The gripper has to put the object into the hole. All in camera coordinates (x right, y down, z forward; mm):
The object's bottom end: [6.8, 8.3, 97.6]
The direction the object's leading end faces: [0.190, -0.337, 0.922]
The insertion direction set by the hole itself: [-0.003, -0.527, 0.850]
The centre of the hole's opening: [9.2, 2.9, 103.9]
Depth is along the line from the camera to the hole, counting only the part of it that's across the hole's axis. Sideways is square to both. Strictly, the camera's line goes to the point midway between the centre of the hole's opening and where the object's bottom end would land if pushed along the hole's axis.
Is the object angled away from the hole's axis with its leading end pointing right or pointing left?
right

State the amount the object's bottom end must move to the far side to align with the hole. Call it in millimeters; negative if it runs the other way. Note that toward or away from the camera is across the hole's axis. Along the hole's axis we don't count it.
-1.0

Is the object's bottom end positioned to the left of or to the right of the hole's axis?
left

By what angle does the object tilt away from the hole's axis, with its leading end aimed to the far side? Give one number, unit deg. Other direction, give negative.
13
